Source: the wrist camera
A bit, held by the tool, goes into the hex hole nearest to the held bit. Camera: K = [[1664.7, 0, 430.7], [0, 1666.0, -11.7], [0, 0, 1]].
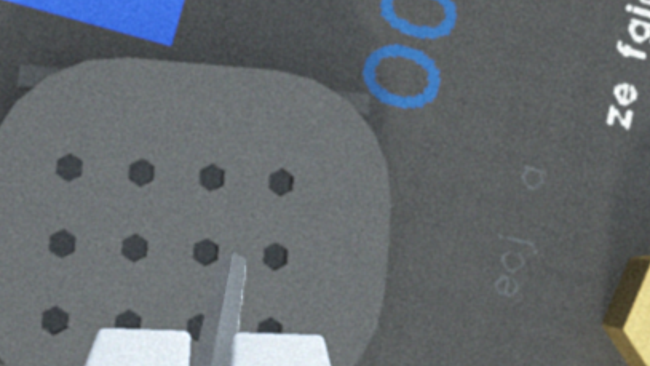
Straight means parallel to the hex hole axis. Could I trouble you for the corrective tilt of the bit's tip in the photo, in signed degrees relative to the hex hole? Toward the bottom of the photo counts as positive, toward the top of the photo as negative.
+5°
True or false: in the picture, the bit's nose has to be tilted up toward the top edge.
False
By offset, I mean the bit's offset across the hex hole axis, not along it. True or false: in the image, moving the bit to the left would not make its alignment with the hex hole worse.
False
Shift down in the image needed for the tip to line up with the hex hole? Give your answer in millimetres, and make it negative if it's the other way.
0
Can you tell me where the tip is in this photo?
(232, 266)
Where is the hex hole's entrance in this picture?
(205, 252)
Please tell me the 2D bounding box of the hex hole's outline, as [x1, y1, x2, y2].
[192, 238, 218, 266]
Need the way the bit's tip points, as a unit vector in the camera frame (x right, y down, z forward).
[-0.09, 0.02, 1.00]
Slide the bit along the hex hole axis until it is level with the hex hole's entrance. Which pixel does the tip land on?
(188, 250)
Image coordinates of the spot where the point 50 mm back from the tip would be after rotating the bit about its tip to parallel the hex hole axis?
(306, 294)
